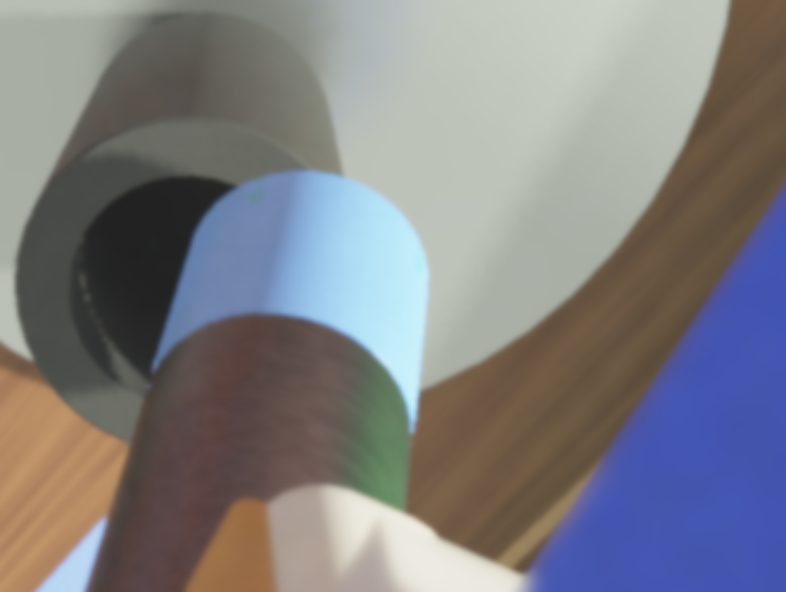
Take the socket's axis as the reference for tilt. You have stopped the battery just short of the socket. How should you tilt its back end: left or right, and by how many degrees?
Right, 7°
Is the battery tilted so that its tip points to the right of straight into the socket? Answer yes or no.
yes
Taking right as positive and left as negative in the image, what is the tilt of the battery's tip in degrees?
7°
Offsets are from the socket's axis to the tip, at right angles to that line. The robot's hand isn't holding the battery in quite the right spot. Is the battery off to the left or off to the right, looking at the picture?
It's off to the right.
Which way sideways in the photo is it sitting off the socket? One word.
right
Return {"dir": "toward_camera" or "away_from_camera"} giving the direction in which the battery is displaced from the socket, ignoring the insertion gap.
{"dir": "toward_camera"}
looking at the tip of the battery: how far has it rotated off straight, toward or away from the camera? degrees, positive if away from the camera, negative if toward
-16°
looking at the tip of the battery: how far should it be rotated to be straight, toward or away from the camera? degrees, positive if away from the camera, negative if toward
+16°
